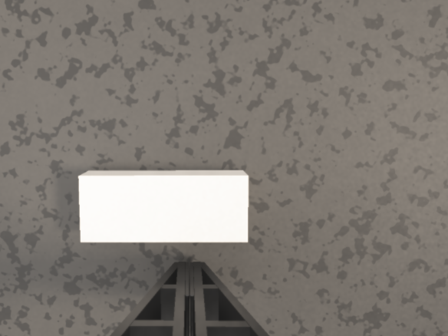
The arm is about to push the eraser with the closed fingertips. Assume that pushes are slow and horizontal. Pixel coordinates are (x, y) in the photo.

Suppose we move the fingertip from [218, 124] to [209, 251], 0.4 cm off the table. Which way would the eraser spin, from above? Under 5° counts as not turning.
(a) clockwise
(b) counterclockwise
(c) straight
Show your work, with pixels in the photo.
In the photo, it goes mostly down.
The center of mass is at [164, 204].
The push's line passes right of the center of mass.
Pushing down, right of the center of mass, turns it clockwise.
Answer: a
